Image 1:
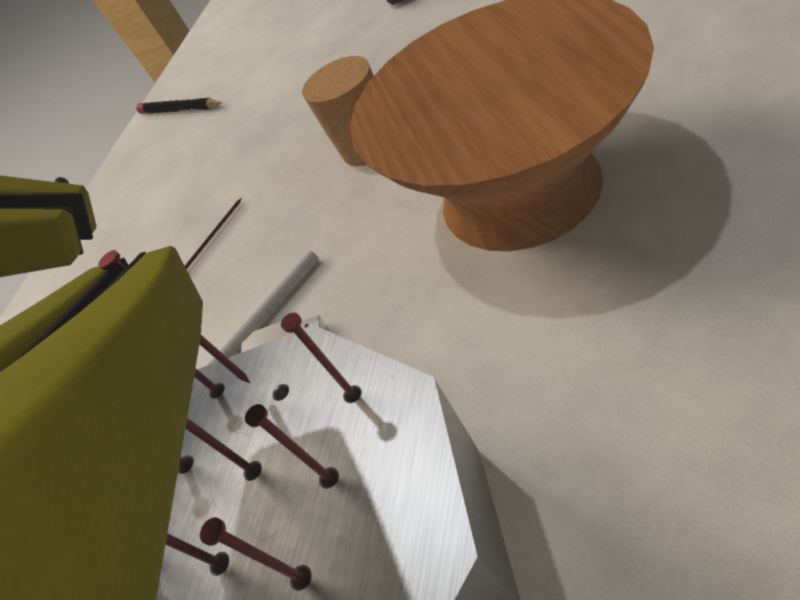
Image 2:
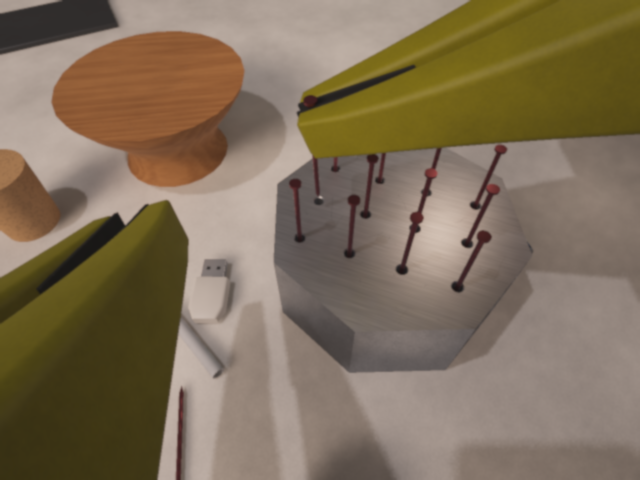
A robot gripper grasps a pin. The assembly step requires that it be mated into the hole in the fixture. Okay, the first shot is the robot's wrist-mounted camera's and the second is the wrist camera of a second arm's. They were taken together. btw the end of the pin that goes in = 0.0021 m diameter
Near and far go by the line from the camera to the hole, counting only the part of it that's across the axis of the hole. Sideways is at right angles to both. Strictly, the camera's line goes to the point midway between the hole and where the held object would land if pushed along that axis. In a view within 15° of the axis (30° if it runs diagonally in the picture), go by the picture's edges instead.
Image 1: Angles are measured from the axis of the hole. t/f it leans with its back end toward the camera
false
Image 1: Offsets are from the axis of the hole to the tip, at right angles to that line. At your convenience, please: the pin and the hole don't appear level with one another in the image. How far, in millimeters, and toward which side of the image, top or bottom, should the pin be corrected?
Toward the top, 3.8 mm
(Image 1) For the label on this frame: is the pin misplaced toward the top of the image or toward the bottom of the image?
Bottom
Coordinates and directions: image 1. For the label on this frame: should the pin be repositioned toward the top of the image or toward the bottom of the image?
Top
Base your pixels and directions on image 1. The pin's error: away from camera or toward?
Away from the camera.
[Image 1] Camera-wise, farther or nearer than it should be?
Farther
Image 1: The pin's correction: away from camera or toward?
Toward the camera.
